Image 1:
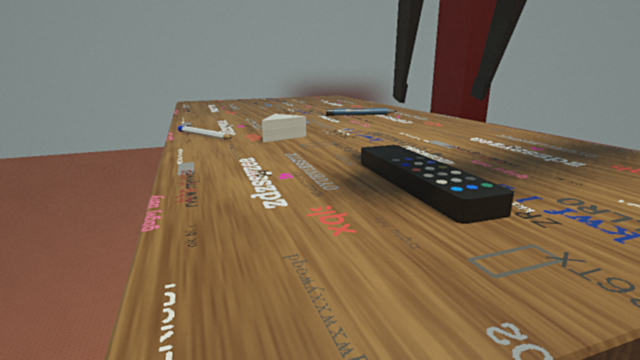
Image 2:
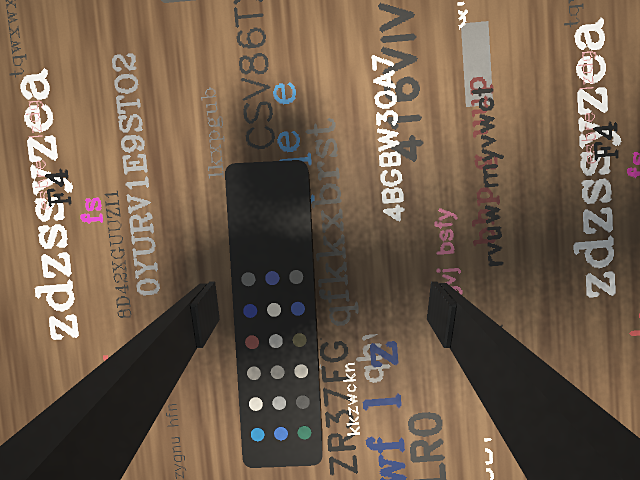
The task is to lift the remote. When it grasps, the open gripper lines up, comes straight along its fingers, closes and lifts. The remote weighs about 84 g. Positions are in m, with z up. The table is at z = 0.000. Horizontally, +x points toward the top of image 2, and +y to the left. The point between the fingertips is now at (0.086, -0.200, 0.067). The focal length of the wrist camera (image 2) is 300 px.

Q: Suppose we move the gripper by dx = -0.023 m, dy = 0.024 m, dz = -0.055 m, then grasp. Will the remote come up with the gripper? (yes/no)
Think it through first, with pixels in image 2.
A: Open fingertips: (210, 317) and (344, 317)
Their height above the table: 0.011 m
Way in: clear.
The fingers overlap it by 0.008 m from their tips.
Width at the pads: 0.041 m
Once gripped, the pads press on it head-on.
Weight: about 84 g
Center of mass: (277, 312)
The pads can hold that.
Answer: yes

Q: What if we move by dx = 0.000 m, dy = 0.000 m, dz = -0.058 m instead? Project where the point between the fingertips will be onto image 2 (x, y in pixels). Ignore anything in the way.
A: (322, 273)
